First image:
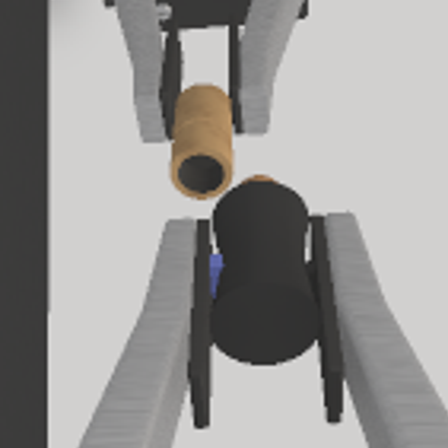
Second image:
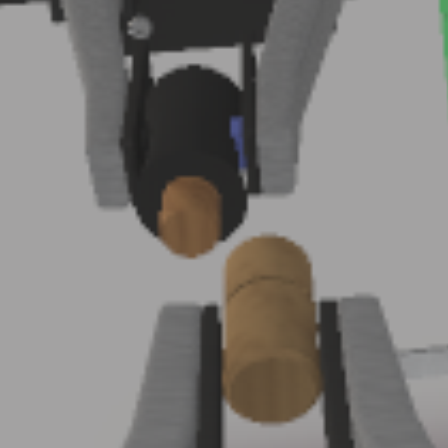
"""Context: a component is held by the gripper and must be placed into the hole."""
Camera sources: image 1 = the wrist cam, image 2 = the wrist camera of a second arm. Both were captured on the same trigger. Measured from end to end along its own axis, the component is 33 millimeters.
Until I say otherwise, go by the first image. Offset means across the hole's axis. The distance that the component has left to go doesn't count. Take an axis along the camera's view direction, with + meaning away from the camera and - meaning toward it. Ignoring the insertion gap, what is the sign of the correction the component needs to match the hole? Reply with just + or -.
+

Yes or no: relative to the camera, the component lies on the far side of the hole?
No

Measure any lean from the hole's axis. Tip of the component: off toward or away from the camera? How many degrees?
Away, 2°

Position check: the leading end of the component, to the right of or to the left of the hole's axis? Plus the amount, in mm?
Right, 10.4 mm

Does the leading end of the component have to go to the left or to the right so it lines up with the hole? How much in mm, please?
Left, 10.4 mm
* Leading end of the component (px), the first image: [259, 194]
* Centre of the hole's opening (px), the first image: [201, 174]
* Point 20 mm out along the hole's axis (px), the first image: [198, 244]
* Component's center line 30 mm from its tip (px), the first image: [263, 309]
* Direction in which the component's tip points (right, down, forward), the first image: [-0.01, -0.63, 0.77]
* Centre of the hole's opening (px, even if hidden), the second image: [267, 272]
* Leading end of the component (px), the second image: [189, 234]
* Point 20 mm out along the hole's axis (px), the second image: [264, 194]
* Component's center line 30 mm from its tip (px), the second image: [195, 124]
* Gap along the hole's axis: 8.7 mm
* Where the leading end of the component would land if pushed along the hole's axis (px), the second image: [187, 270]
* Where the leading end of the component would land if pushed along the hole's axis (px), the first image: [258, 165]
